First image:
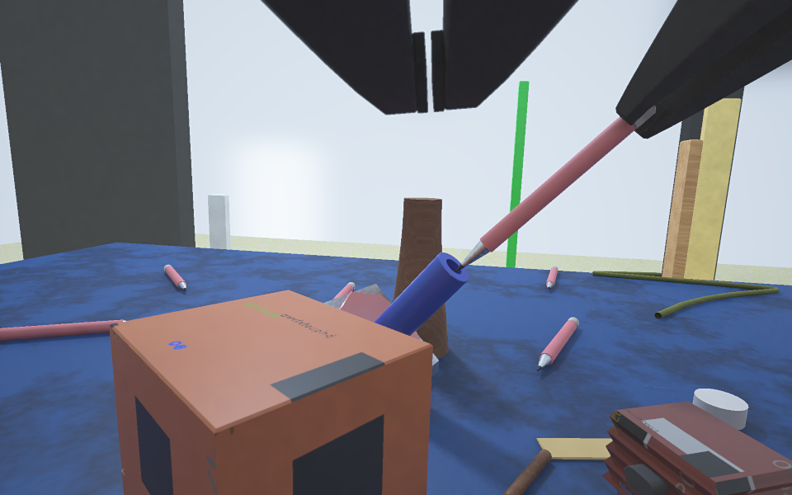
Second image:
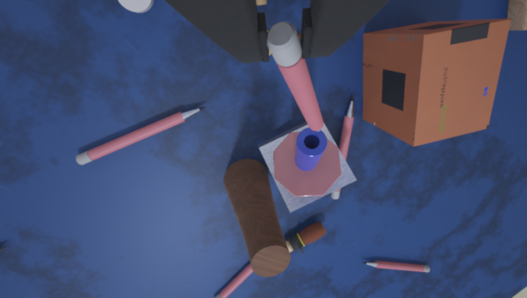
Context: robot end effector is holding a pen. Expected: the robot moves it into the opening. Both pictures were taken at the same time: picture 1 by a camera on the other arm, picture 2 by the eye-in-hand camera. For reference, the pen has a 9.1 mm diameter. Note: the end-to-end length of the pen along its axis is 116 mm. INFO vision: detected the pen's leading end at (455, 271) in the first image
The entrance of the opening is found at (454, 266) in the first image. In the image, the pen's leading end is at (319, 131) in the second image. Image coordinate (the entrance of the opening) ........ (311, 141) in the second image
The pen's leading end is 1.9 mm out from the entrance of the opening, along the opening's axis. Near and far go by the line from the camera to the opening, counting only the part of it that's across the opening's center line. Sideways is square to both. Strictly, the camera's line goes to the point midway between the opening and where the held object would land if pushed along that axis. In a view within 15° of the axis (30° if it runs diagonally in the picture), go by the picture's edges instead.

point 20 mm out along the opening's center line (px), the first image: (479, 241)
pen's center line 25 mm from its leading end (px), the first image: (492, 239)
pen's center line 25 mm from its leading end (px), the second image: (315, 121)
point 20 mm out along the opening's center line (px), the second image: (314, 132)
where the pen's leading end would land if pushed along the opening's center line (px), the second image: (318, 132)
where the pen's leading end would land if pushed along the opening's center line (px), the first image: (453, 274)

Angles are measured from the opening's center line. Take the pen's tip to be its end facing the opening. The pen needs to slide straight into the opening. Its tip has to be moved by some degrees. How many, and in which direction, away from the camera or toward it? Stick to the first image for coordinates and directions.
11 degrees, away from the camera.

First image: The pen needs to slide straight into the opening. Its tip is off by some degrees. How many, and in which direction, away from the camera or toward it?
11 degrees, toward the camera.

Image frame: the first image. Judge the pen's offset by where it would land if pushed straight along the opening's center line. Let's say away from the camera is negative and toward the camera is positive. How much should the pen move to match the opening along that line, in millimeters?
-7.9 mm
